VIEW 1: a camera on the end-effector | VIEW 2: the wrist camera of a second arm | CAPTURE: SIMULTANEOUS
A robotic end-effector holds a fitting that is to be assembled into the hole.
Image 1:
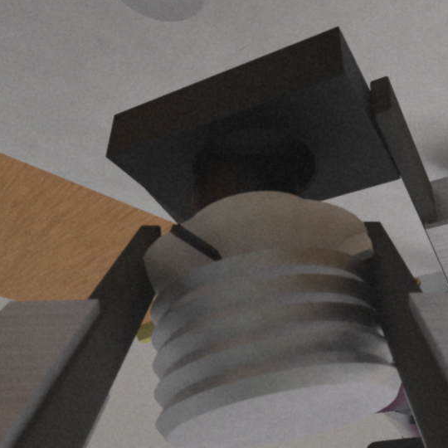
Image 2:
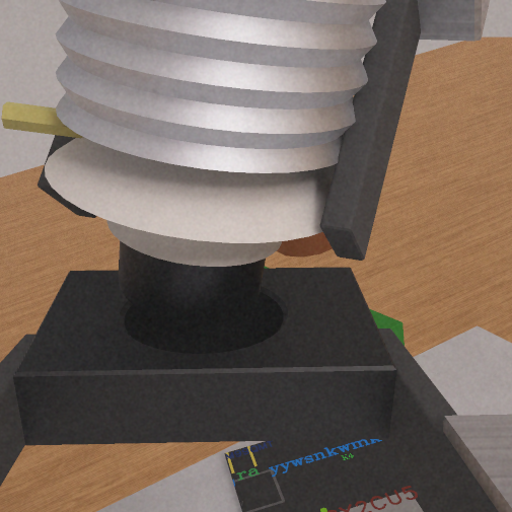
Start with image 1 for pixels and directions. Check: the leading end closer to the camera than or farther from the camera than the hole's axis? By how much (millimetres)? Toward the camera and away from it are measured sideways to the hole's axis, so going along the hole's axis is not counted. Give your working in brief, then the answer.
Image 1: leading end at [244, 185], hole at [255, 170]
Image 2: leading end at [189, 288], hole at [204, 311]
Let g be the gap along the axis, d the offset away from image 1's camera, and s the offset to the right in image 1
s ≈ -3.2 mm
In image 1 it looks 4.3 mm out along the axis: 0.8 g + 0.6 d + 0.01 s = 4.3
In image 2 it looks 4.9 mm out along the axis: 0.89 g - 0.38 d - 0.24 s = 4.9
Solving: g = 4.9 mm, d = 0.7 mm
Final answer: farther, 0.7 mm
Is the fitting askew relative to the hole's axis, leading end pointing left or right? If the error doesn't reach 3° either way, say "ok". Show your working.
Leading end at [244, 185]
50 mm back along its center line: [274, 362]
If it were straight, that would be at [239, 365]
The difference has a component of 34.5 px right
At about 4.39 px/mm, that's 34.5 / 4.39 = 7.9 mm
Its rear end leans asin(7.9 / 50) = 9° that way, so its leading end points left
Final answer: left
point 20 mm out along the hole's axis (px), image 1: [255, 231]
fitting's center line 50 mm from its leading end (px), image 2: [217, 37]
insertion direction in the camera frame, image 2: [0.00, 0.90, 0.44]
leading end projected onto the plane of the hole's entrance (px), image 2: [189, 309]
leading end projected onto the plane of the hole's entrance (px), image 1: [244, 171]
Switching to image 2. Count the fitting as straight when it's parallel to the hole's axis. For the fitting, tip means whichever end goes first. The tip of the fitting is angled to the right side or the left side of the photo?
It is angled to the left side.
